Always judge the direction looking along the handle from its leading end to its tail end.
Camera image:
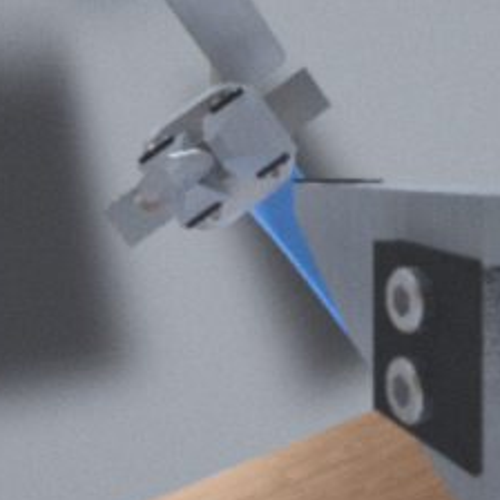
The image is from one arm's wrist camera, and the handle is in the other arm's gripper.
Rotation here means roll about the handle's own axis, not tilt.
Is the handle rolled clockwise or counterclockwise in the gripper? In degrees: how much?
17° counterclockwise
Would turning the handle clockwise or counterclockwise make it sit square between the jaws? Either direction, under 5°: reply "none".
Clockwise
